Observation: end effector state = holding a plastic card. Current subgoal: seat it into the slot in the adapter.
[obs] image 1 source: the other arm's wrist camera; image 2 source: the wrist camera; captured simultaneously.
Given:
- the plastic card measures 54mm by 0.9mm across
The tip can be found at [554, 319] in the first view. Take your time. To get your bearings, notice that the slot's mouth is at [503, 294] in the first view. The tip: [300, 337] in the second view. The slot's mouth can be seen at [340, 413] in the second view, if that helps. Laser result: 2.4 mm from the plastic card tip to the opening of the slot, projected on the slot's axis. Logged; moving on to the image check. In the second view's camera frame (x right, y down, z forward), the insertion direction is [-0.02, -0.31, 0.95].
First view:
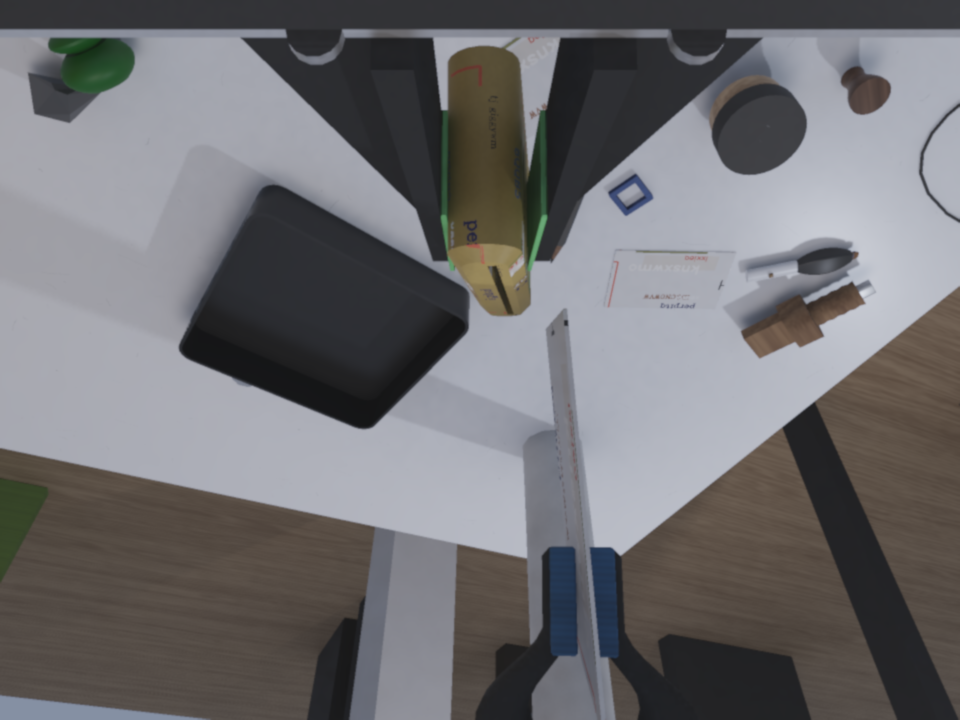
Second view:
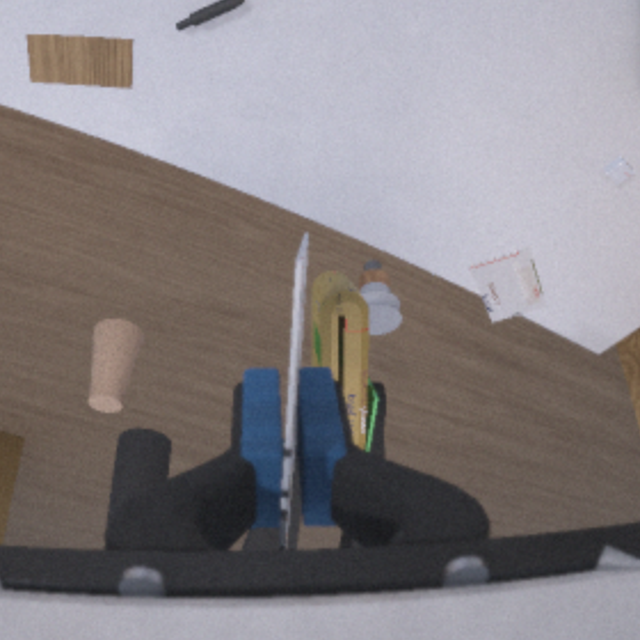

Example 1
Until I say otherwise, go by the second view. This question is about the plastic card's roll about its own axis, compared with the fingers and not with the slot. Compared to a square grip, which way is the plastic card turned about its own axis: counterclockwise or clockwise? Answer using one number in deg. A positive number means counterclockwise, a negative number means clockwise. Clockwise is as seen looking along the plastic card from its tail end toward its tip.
-4
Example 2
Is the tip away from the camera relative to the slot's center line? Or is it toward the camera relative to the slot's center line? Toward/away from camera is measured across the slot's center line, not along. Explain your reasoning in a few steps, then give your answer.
The second view: tip at [300, 337], slot at [340, 413]
The first view: tip at [554, 319], slot at [503, 294]
Let g be the gap along the axis, d the offset away from the second view's camera, and s the offset to the right in the second view
s ≈ -4.7 mm
In the second view it looks -21.7 mm out along the axis: 0.39 g + 0.92 d + 0.03 s = -21.7
In the first view it looks 6.2 mm out along the axis: 0.98 g - 0.17 d + 0.06 s = 6.2
Solving: g = 2.4 mm, d = -24.4 mm
So: Toward
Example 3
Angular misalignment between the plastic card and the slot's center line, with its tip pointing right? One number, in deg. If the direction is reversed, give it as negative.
3
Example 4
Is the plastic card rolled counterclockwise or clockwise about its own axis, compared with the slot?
Clockwise
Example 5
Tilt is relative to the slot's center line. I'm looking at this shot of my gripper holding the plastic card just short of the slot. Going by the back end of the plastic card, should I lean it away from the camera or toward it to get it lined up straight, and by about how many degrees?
Away from the camera, 5°
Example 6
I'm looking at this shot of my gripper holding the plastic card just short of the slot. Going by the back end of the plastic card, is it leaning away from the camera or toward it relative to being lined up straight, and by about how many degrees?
Toward the camera, 5°
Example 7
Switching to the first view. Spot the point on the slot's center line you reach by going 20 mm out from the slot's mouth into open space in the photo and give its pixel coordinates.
[504, 389]
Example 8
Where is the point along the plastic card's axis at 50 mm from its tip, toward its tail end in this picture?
[573, 526]
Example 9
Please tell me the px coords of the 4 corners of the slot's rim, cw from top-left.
[487, 266], [496, 266], [513, 313], [507, 313]
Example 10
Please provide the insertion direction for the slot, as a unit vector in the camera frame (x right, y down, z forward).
[0.00, -1.00, 0.08]
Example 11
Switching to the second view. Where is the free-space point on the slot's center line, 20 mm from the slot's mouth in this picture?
[349, 443]
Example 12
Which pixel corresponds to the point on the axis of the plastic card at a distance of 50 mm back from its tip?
[295, 393]
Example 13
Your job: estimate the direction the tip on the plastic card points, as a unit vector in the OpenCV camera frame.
[0.06, -0.25, 0.97]
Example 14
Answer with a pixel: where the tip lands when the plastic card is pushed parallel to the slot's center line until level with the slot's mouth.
[300, 334]
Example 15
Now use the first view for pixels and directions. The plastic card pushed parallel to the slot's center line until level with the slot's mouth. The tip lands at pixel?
[554, 310]
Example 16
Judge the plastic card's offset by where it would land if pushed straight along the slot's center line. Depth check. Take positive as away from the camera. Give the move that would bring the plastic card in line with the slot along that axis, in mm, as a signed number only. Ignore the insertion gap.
-22.0
